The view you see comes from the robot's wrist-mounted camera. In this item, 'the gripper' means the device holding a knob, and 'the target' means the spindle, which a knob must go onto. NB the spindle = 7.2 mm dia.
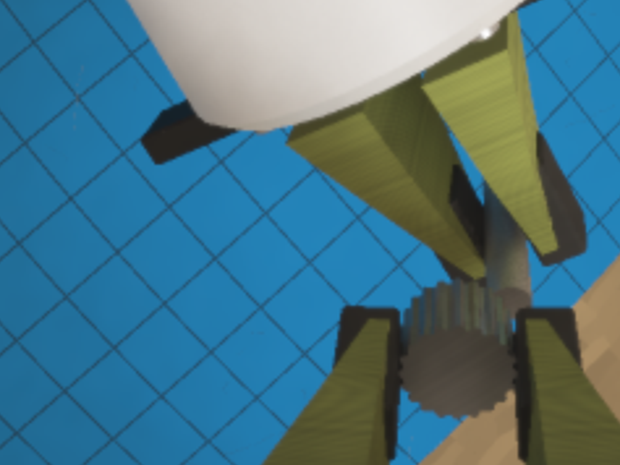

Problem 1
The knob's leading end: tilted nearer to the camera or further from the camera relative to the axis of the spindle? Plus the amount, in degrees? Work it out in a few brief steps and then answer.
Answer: Leading end at [457, 325]
10 mm back along its center line: [457, 362]
If it were straight, that would be at [456, 372]
The difference has a component of 8.9 px nearer to the camera
At about 4.55 px/mm, that's 8.9 / 4.55 = 2.0 mm
Its back end leans asin(2.0 / 10) = 12° that way, so its leading end points further from the camera
Answer: 12° further

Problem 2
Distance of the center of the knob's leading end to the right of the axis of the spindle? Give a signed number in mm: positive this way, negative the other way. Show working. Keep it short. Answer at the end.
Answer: Leading end at [457, 325], spindle at [509, 304]
Gap along the axis ≈ 4.0 mm
Pushed straight on, it lands at [457, 307]
Its miss has a component of 52.6 px to the left
Scale that way ≈ 6.38 px/mm
Offset = 52.6 / 6.38 = 8.2 mm
Answer: -8.2

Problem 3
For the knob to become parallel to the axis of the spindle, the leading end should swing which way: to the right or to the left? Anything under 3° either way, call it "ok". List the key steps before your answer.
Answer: Leading end at [457, 325]
10 mm back along its center line: [457, 362]
If it were straight, that would be at [456, 372]
The difference has a component of 1.6 px to the right
At about 6.92 px/mm, that's 1.6 / 6.92 = 0.2 mm
Its back end leans asin(0.2 / 10) = 1° that way, so its leading end points to the left
Answer: ok

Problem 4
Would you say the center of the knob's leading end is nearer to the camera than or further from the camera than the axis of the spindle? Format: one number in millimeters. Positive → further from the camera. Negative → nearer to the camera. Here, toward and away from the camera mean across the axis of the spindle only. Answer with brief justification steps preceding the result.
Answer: Leading end at [457, 325], spindle at [509, 304]
Gap along the axis ≈ 4.0 mm
Pushed straight on, it lands at [457, 307]
Its miss has a component of 2.2 px further from the camera
Scale that way ≈ 4.52 px/mm
Offset = 2.2 / 4.52 = 0.5 mm
Answer: 0.5

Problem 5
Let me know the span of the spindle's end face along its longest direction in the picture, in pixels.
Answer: 46

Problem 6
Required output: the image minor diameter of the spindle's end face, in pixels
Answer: 32

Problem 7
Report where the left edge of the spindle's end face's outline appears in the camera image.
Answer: [486, 304]

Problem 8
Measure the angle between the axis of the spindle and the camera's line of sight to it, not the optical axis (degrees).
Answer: 43

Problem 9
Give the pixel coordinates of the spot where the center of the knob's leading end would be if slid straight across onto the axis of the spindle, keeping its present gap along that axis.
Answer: [510, 321]
